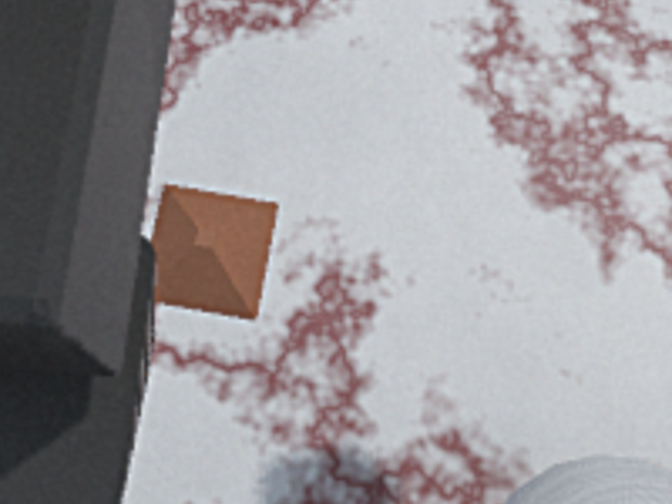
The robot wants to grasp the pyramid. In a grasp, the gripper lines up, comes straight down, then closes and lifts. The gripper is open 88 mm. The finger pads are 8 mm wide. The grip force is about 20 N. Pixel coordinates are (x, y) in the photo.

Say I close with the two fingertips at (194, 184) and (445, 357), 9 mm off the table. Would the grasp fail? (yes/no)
yes
